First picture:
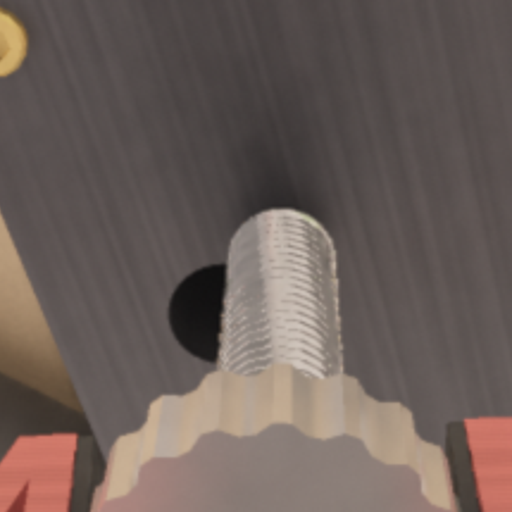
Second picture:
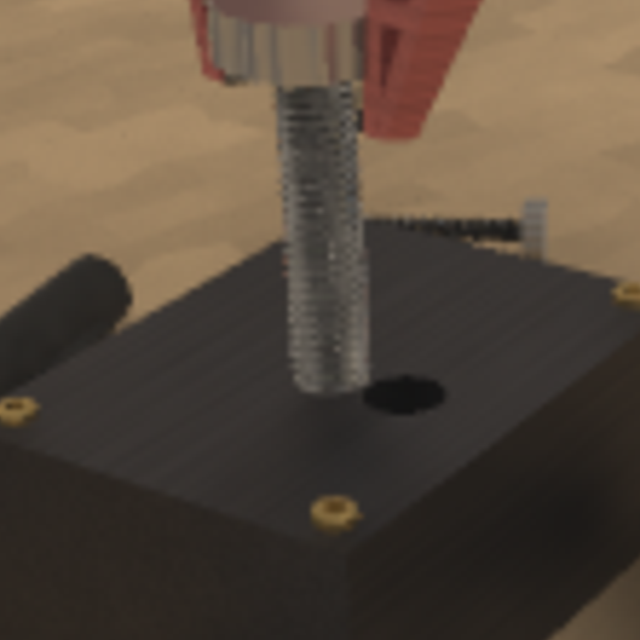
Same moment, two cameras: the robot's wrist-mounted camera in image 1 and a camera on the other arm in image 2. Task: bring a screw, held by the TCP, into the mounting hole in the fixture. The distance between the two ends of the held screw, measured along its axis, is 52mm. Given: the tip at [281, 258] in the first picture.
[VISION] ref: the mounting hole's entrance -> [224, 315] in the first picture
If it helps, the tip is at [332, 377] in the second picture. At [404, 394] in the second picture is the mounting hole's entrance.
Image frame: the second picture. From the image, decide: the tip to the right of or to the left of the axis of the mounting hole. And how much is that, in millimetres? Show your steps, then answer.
Tip at [332, 377], mounting hole at [404, 394]
Gap along the axis ≈ 3.0 mm
Pushed straight in, it lands at [333, 398]
Its miss has a component of 71.5 px to the left
Scale that way ≈ 7.85 px/mm
Offset = 71.5 / 7.85 = 9.1 mm
Answer: left, 9.1 mm
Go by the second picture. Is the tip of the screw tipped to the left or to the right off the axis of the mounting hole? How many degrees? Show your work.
Tip at [332, 377]
30 mm back along its center line: [319, 161]
If it were straight, that would be at [321, 156]
The difference has a component of 2.2 px to the left
At about 8.3 px/mm, that's 2.2 / 8.3 = 0.3 mm
Its tail end leans asin(0.3 / 30) = 1° that way, so its tip points to the right
Answer: right, 1°
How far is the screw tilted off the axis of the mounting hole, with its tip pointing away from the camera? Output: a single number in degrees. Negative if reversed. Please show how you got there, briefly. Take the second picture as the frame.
If it were straight, the screw would be seen about 64° from end-on
It's seen about 60° from end-on
Its tail end leans 64 - 60 = 4° nearer to the camera, so its tip points further from the camera
Answer: 4
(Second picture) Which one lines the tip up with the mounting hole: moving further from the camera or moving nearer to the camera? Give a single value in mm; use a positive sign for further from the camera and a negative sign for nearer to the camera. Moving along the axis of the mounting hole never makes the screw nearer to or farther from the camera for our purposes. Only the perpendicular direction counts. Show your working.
The second picture: tip at [332, 377], mounting hole at [404, 394]
The first picture: tip at [281, 258], mounting hole at [224, 315]
Let g be the gap along the axis, d the offset away from the second picture's camera, and s the offset to the right in the second picture
s ≈ -9.1 mm
In the second picture it looks 2.5 mm out along the axis: 0.89 g + 0.45 d + 0.01 s = 2.5
In the first picture it looks 5.2 mm across the axis (right is positive): 0.8 d - 0.6 s = 5.2
Solving: g = 3.1 mm, d = -0.3 mm
Answer: 0.3
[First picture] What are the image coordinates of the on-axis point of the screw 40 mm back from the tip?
[277, 490]
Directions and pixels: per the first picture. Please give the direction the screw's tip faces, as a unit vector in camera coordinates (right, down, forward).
[-0.01, -0.54, 0.84]
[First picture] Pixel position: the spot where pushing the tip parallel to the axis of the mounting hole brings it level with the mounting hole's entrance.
[280, 243]
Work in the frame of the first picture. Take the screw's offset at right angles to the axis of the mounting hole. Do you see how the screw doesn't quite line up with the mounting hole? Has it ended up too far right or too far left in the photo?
It's ended up too far right.
